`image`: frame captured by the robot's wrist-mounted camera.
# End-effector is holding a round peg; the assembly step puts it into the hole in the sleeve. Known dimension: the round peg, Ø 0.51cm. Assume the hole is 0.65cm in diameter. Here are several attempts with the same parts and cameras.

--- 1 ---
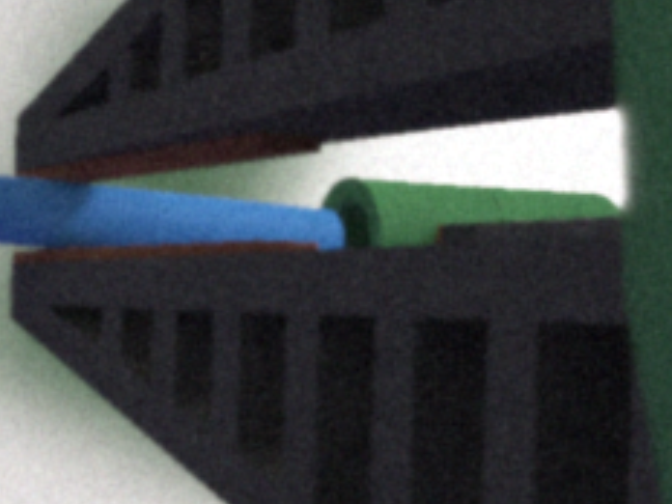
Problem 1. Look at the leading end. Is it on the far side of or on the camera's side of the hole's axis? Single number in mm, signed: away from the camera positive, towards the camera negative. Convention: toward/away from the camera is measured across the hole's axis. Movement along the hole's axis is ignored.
-4
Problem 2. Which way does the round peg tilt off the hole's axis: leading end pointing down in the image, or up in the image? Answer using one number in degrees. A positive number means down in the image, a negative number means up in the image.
3
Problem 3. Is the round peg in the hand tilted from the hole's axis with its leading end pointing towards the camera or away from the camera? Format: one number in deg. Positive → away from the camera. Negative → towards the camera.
0
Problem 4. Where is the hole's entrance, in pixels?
(346, 242)
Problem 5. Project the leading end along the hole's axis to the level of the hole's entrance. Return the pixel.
(371, 244)
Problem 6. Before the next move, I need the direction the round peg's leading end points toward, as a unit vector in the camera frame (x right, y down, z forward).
[0.94, 0.08, 0.32]

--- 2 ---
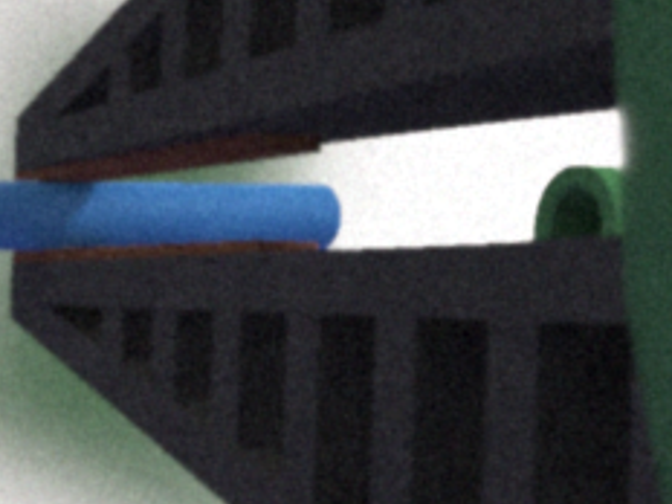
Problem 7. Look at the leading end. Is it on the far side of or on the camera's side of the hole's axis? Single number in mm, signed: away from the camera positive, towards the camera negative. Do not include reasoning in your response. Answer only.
0
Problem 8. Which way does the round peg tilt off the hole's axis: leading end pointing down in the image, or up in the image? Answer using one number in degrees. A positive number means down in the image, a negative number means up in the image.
-2
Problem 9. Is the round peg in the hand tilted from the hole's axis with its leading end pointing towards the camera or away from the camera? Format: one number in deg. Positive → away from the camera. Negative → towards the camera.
1
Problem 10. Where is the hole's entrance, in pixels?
(572, 227)
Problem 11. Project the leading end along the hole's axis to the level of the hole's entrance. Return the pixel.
(571, 229)
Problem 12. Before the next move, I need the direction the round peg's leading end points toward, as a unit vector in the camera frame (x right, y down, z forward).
[0.94, -0.01, 0.35]

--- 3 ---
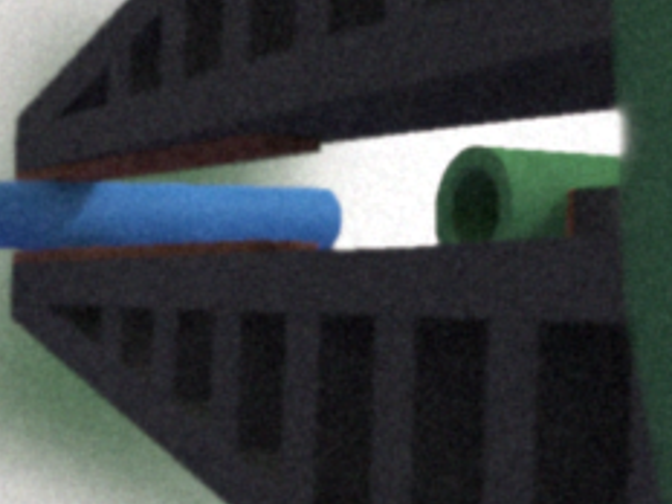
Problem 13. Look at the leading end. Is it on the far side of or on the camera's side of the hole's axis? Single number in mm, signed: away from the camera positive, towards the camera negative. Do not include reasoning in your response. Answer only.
2
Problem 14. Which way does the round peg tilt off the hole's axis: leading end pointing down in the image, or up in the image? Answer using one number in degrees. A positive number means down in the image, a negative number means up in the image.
-2
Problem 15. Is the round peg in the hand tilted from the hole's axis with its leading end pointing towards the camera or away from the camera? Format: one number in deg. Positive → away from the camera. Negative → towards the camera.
0
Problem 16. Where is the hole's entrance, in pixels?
(471, 210)
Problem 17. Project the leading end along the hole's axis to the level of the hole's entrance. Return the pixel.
(453, 226)
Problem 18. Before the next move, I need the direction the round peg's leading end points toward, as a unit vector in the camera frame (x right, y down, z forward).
[0.94, 0.00, 0.34]

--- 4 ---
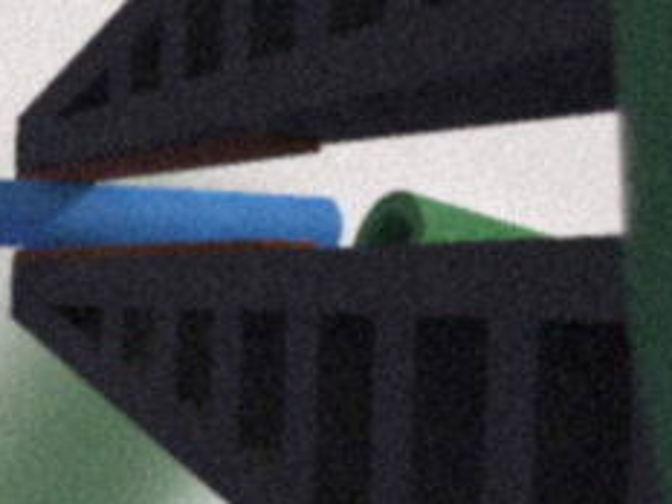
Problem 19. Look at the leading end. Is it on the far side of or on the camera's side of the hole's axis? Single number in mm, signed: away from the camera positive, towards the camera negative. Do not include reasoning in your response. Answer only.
-4
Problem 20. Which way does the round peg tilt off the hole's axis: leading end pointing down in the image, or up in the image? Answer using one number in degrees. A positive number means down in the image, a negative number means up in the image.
-12
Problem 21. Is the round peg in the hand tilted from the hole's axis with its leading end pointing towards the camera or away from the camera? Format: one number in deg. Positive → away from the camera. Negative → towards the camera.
2
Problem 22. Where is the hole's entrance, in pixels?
(384, 251)
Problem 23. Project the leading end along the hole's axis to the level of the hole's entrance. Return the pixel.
(409, 252)
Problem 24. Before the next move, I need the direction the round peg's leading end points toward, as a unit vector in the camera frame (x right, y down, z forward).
[0.94, 0.03, 0.34]

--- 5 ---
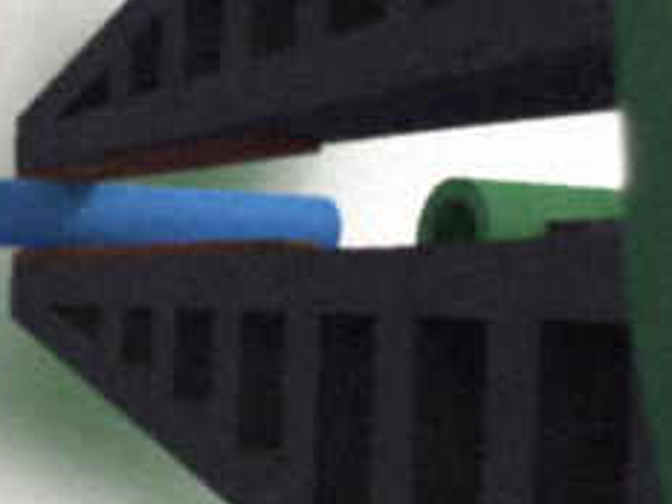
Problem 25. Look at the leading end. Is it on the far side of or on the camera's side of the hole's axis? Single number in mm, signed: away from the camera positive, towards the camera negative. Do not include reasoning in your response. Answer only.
0
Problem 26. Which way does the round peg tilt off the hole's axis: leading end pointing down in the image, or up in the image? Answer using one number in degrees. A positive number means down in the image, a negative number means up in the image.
-1
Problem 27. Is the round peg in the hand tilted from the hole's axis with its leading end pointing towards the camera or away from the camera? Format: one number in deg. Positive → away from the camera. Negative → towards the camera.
0
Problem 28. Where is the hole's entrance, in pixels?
(450, 240)
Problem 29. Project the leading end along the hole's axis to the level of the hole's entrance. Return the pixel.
(448, 236)
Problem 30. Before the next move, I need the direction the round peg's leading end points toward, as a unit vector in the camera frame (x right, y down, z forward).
[0.94, 0.03, 0.34]

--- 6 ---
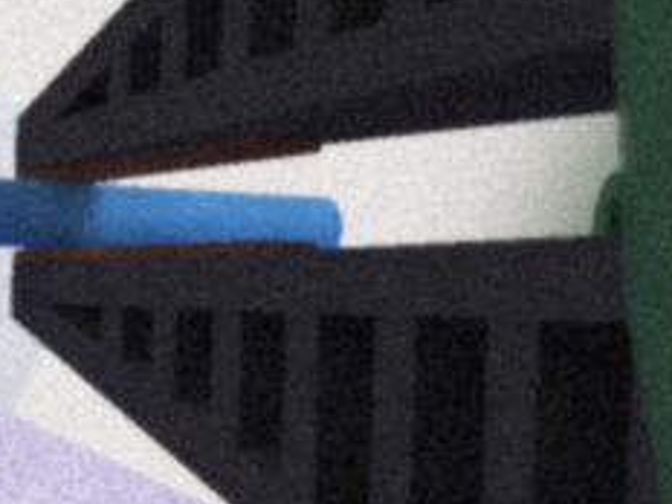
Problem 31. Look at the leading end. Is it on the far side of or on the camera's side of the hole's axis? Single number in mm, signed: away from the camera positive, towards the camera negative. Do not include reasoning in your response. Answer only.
3
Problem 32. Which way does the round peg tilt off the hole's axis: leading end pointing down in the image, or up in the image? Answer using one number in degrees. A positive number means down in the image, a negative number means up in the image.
0
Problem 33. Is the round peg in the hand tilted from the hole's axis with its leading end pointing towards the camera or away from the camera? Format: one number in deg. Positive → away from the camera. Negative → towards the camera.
18
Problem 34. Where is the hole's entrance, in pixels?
(616, 237)
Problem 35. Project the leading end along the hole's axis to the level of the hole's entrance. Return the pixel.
(603, 239)
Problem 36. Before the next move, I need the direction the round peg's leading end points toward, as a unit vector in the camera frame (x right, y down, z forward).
[0.94, 0.03, 0.34]
